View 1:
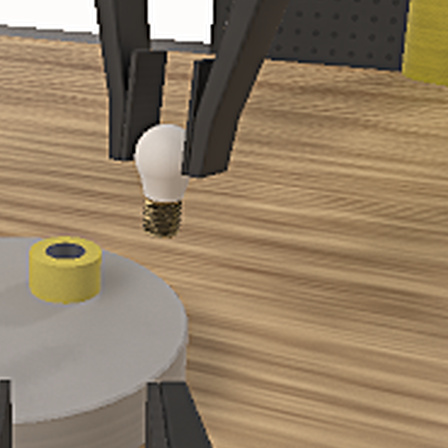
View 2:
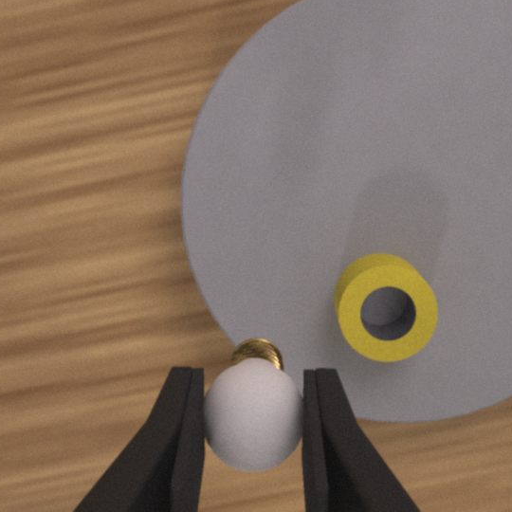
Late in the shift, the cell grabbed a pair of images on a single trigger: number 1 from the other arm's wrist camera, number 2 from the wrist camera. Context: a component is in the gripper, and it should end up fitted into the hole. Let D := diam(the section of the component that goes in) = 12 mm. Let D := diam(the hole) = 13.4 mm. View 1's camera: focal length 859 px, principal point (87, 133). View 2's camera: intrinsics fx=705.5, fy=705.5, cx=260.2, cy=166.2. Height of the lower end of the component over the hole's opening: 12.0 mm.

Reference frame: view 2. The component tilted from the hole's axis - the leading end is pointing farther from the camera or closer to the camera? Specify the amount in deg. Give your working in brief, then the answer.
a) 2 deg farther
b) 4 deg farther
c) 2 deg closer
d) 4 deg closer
If it were straight, the component would be seen about 21° from end-on
It's seen about 23° from end-on
Its rear end leans 23 - 21 = 2° farther from the camera, so its leading end points closer to the camera
So: c
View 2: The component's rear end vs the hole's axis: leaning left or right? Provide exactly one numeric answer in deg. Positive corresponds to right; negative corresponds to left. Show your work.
Leading end at (257, 362)
30 mm back along its center line: (252, 429)
If it were straight, that would be at (254, 423)
The difference has a component of 3.7 px left
At about 5.47 px/mm, that's 3.7 / 5.47 = 0.7 mm
Its rear end leans asin(0.7 / 30) = 1° that way, so its leading end points right
So: -1
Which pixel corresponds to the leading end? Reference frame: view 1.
(160, 232)
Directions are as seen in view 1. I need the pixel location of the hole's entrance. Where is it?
(65, 251)
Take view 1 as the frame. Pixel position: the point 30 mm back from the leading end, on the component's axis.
(168, 139)
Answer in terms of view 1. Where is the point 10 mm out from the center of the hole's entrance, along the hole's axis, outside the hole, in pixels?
(65, 222)
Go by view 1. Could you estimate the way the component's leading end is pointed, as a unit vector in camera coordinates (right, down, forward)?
[-0.05, 0.96, 0.26]
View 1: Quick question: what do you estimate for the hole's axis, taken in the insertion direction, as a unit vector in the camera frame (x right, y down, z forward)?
[-0.02, 0.96, 0.29]
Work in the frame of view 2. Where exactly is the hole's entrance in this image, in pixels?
(388, 313)
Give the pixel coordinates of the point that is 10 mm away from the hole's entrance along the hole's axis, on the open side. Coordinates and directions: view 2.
(395, 327)
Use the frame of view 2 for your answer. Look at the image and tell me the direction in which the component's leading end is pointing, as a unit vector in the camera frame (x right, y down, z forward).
[0.03, -0.14, 0.99]
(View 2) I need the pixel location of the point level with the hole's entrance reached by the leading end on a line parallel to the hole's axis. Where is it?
(258, 343)
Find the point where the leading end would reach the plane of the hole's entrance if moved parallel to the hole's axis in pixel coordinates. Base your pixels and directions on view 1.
(159, 267)
